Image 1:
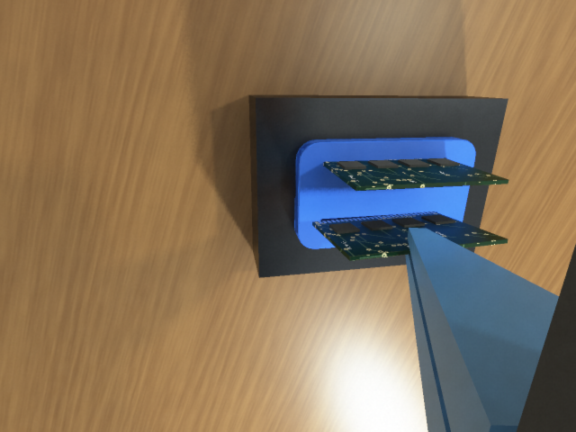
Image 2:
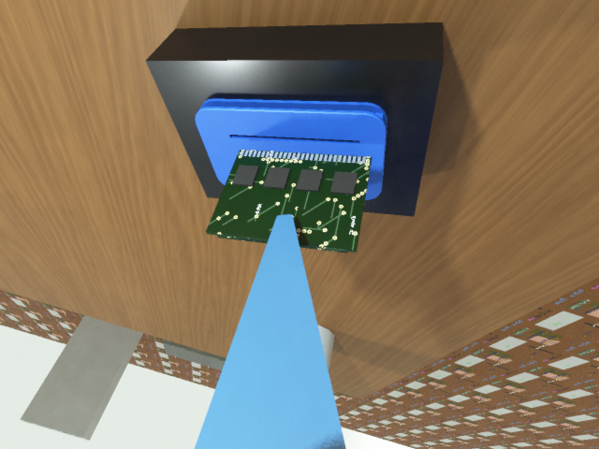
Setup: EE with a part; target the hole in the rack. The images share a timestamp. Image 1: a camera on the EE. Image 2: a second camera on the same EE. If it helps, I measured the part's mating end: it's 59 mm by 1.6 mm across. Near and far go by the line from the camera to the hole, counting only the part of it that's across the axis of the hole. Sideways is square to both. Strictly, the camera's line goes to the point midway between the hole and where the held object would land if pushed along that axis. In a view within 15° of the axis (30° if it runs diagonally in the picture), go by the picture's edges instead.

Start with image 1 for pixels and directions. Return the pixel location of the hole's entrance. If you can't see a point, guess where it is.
(380, 217)
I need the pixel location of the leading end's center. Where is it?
(374, 217)
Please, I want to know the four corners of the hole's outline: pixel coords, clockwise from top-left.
(321, 218), (436, 211), (435, 215), (321, 222)
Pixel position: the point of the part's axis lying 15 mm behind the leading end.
(390, 226)
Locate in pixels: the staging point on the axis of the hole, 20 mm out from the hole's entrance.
(401, 234)
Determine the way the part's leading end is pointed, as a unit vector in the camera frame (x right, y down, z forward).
[-0.21, -0.24, 0.95]
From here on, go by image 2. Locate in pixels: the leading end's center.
(302, 153)
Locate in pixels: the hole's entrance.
(292, 139)
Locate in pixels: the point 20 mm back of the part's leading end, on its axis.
(292, 190)
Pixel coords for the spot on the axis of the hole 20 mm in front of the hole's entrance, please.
(280, 170)
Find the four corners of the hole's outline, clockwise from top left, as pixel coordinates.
(230, 134), (358, 140), (358, 144), (231, 138)
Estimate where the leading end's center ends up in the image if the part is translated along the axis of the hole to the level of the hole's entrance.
(306, 144)
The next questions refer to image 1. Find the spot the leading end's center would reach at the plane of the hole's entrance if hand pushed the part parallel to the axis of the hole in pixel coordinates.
(369, 213)
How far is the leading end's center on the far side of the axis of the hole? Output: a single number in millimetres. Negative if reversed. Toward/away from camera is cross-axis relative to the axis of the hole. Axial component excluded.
-6.2
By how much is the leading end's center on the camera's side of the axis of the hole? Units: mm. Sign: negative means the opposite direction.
+6.2
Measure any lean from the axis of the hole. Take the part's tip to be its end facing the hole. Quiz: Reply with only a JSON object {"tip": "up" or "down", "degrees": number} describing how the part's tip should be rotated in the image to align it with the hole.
{"tip": "up", "degrees": 6}
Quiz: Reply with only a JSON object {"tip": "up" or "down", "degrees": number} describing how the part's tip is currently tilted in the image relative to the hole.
{"tip": "down", "degrees": 6}
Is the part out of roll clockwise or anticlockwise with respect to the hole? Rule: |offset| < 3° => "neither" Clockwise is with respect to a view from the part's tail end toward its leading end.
neither
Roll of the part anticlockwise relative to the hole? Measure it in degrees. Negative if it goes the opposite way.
+1
